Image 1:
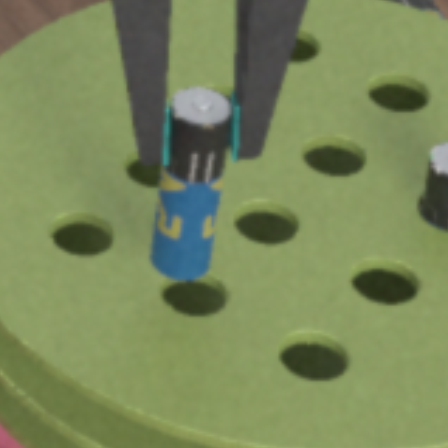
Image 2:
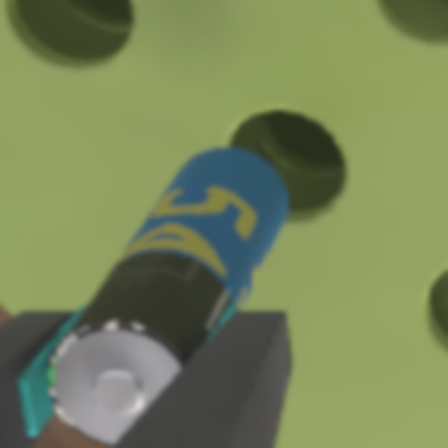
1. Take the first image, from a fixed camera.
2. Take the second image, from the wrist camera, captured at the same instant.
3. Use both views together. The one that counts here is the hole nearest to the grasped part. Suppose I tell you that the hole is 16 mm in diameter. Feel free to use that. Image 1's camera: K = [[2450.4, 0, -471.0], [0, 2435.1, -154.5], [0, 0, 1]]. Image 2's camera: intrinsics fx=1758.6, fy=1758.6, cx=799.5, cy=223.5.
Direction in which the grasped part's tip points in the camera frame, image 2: [-0.08, -0.39, 0.92]
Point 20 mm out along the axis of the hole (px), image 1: (199, 233)
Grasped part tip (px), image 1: (179, 261)
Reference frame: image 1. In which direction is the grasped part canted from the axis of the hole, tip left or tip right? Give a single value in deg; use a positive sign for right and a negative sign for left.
-2
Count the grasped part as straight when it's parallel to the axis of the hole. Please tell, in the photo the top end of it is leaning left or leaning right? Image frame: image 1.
right
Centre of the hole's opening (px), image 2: (283, 167)
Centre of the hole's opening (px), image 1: (194, 292)
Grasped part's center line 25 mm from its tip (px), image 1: (190, 185)
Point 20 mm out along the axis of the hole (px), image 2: (244, 227)
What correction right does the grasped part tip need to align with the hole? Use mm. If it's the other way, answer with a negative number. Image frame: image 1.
4
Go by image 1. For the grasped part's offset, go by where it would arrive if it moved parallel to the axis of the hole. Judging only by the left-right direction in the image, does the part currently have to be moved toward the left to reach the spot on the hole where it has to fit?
No
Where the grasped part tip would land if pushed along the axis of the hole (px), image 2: (252, 168)
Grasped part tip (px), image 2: (230, 199)
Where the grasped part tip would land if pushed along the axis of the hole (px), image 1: (177, 292)
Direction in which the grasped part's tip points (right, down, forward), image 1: [0.05, 0.82, 0.56]
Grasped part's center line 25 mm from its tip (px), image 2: (182, 283)
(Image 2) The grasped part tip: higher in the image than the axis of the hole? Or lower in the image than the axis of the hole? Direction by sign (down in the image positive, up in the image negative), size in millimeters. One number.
0
